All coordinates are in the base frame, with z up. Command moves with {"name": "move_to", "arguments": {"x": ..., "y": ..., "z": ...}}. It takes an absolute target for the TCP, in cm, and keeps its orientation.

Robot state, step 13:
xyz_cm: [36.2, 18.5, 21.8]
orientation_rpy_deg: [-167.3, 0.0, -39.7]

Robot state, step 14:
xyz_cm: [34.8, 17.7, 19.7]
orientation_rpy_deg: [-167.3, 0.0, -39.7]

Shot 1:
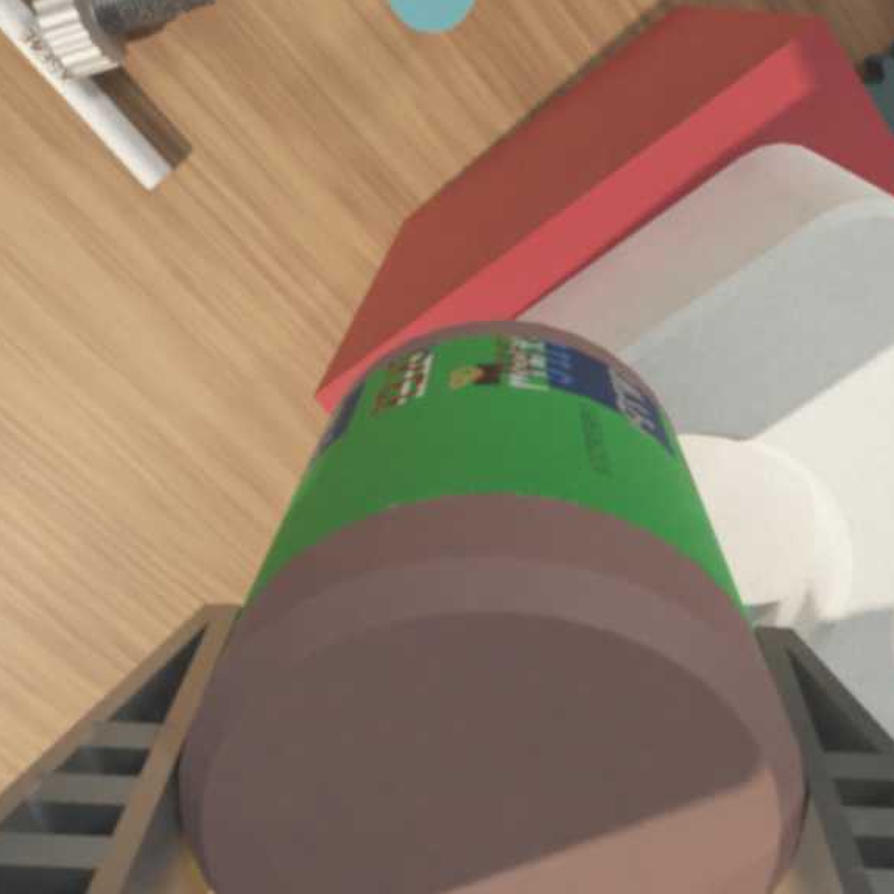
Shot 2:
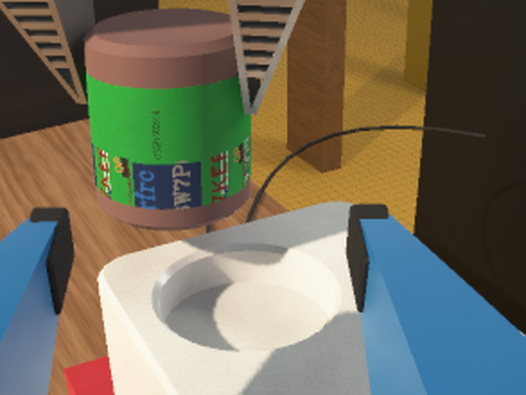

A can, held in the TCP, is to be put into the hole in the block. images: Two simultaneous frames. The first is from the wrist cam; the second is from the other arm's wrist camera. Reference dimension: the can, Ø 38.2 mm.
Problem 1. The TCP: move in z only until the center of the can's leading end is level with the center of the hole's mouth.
{"name": "move_to", "arguments": {"x": 34.8, "y": 17.7, "z": 18.5}}
